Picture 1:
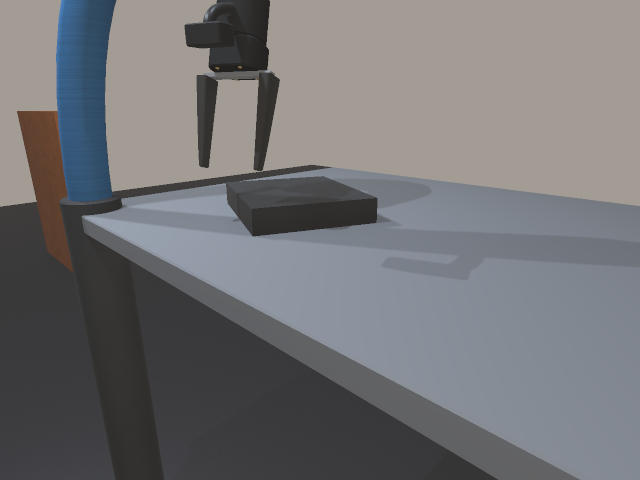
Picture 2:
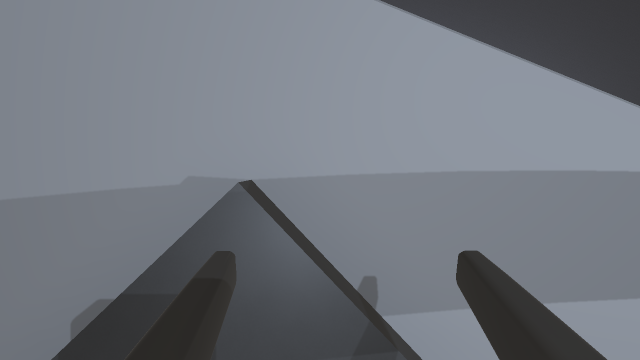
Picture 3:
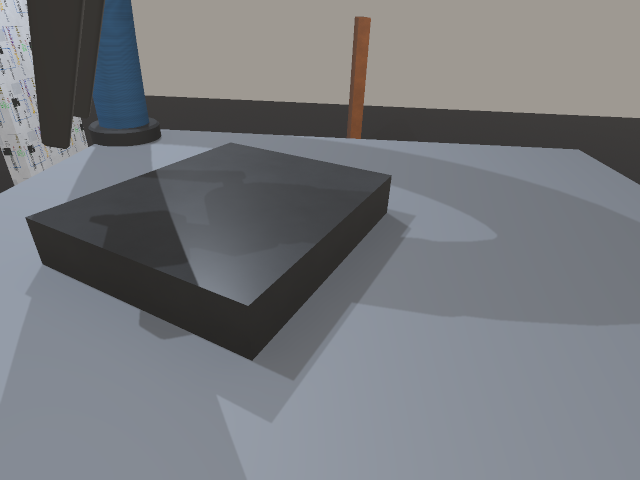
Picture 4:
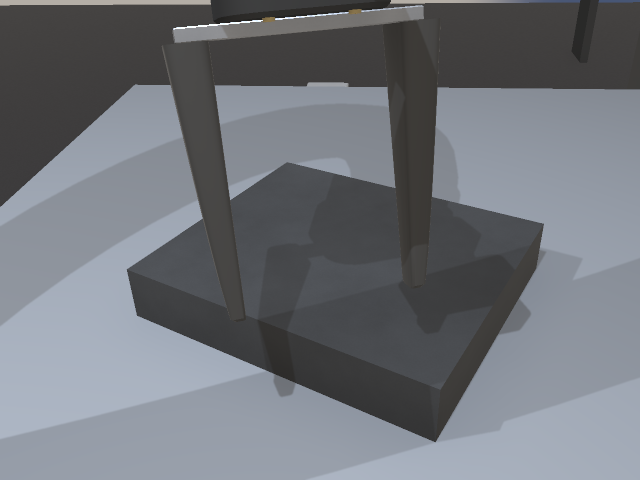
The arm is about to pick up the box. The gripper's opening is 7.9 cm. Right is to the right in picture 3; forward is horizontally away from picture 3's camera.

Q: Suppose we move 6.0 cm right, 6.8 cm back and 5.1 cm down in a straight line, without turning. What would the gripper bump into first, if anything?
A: The box
